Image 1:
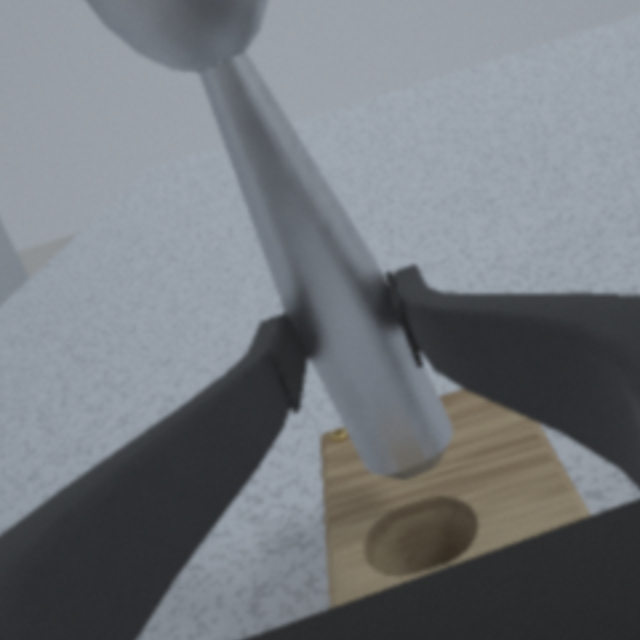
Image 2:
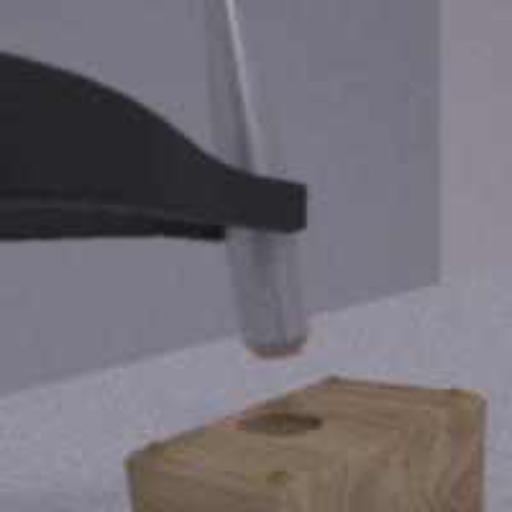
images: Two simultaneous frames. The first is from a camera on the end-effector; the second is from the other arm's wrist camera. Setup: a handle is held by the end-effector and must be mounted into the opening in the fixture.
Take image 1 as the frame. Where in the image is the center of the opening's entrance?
(420, 534)
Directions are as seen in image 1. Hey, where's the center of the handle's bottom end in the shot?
(416, 461)
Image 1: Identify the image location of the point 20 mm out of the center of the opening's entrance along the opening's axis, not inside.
(389, 446)
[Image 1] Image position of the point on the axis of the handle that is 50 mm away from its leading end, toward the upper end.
(295, 213)
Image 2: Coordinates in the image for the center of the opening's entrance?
(279, 423)
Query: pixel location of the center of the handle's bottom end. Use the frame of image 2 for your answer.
(278, 355)
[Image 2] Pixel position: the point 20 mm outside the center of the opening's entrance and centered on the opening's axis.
(272, 340)
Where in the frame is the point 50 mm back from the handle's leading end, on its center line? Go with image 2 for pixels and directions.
(241, 115)
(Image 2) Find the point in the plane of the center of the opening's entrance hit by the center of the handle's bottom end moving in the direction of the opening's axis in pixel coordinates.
(284, 428)
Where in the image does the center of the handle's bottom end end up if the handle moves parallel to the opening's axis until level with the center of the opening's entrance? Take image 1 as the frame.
(442, 538)
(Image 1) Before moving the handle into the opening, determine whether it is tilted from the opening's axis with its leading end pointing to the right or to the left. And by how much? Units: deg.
Right, 6°
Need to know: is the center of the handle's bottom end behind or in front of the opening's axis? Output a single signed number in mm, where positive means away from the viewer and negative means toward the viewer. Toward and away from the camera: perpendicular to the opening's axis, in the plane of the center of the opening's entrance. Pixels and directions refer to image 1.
-2.8
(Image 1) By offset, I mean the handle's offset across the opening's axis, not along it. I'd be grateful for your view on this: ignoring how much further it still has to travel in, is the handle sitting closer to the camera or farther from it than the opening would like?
closer
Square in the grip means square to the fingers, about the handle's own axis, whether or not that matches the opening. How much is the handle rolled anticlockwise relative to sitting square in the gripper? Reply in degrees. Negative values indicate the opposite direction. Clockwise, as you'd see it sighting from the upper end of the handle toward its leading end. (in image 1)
0
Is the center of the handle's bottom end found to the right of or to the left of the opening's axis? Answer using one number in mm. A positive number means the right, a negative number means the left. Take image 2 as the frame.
+1.0
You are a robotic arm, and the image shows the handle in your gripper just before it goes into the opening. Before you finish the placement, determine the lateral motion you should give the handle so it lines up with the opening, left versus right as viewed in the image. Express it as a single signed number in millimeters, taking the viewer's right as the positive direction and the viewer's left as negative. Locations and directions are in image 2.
-1.0 mm
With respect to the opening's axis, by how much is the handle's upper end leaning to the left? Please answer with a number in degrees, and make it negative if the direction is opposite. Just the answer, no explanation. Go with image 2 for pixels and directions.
+4
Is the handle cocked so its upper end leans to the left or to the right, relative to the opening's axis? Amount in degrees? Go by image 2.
Left, 4°
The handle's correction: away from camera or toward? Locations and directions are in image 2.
Away from the camera.
